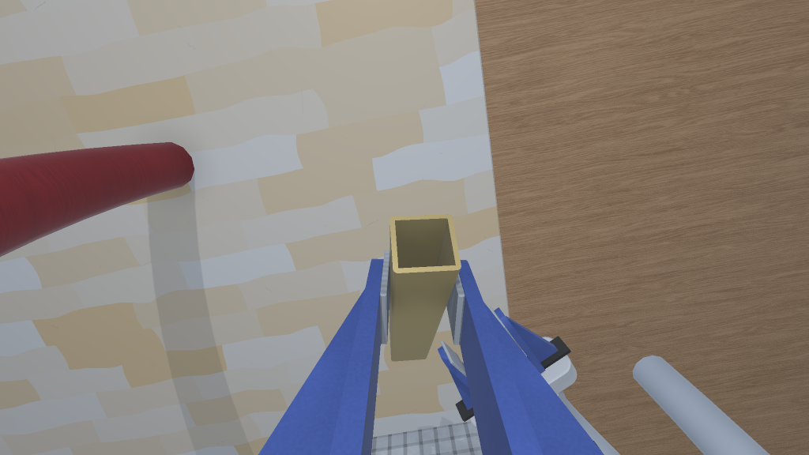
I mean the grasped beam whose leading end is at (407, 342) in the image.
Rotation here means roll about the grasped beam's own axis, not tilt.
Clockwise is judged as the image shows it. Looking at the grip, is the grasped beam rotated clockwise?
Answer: no
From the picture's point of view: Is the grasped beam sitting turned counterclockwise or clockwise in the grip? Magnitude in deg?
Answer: counterclockwise, 5°
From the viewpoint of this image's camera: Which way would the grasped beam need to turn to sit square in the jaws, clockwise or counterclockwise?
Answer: clockwise
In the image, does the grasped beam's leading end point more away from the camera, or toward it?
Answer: away
